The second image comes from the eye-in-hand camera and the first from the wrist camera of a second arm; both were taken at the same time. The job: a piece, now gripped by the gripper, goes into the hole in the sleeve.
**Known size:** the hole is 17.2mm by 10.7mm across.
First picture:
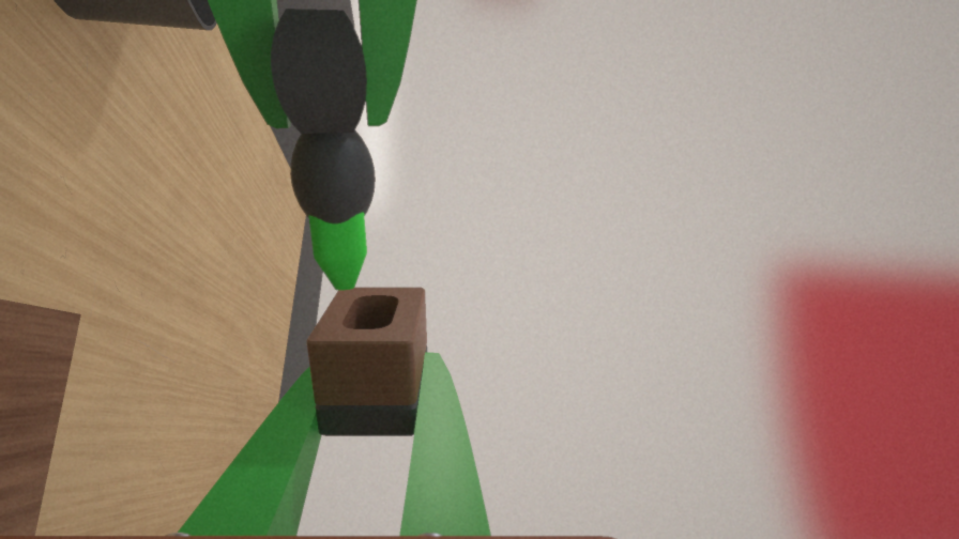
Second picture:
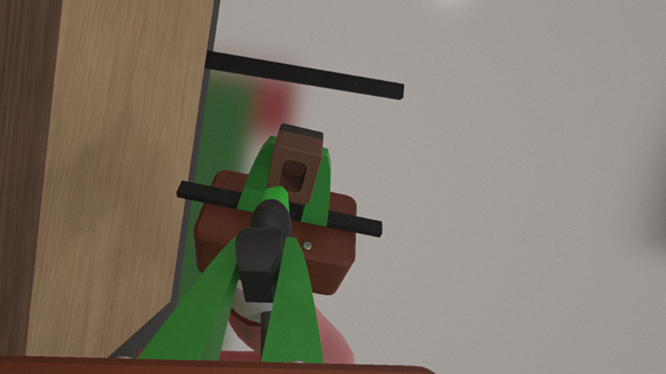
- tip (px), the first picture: (344, 283)
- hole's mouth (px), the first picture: (371, 311)
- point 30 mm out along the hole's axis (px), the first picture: (361, 178)
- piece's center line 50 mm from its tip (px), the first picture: (318, 22)
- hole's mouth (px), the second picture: (292, 176)
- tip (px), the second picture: (279, 192)
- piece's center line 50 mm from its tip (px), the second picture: (258, 284)
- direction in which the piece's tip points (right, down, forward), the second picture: [0.02, -0.57, 0.82]
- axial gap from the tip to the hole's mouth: 8.4 mm
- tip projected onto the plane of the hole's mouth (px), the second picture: (281, 181)
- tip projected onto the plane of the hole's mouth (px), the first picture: (348, 319)

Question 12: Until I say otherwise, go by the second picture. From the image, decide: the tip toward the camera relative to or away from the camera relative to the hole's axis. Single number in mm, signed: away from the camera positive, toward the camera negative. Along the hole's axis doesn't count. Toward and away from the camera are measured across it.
4.0

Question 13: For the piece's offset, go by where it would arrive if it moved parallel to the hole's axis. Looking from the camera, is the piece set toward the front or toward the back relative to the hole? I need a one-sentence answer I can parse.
It is set toward the back.

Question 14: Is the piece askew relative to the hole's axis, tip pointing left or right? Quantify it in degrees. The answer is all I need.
0 degrees

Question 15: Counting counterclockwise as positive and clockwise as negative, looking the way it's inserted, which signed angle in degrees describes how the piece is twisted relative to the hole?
13°

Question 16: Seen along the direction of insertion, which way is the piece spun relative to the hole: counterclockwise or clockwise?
It's spun counterclockwise.

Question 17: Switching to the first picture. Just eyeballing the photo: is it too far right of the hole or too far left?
It's too far left.

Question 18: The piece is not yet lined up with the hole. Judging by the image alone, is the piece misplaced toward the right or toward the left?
Toward the left
